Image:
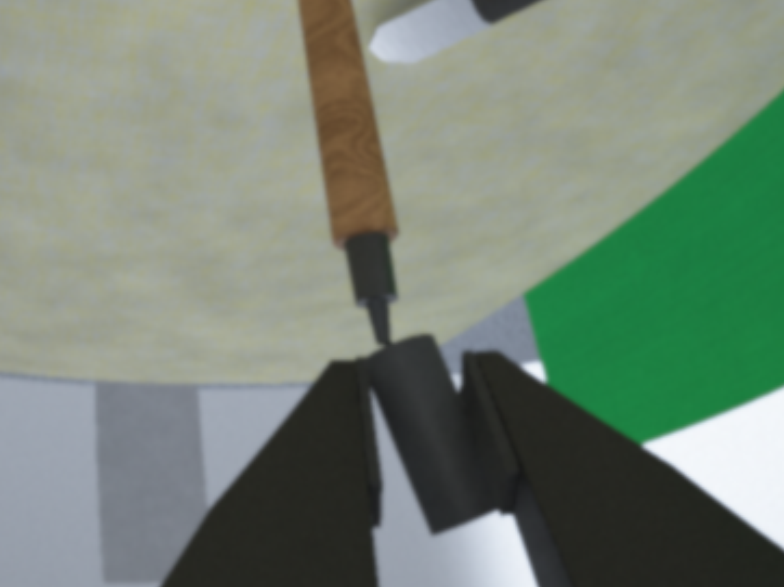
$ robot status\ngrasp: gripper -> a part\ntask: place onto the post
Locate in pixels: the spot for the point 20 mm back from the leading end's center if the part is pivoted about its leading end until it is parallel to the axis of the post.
(416, 454)
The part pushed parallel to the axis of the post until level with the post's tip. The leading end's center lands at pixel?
(396, 341)
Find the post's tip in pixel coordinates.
(384, 343)
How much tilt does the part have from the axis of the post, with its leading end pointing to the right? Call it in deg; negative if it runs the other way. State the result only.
-11
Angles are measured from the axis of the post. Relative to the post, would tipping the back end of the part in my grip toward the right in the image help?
No
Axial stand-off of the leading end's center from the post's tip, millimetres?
1.5 mm
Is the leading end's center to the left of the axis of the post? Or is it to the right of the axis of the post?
Right
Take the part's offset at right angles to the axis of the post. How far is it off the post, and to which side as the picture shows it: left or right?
2.2 mm to the right
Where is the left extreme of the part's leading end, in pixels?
(361, 362)
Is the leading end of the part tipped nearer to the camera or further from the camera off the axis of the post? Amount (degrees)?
0°
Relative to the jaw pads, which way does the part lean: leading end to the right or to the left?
Left
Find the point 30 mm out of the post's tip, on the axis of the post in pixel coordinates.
(411, 502)
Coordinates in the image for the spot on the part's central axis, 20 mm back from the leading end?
(439, 448)
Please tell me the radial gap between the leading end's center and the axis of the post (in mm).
2.2
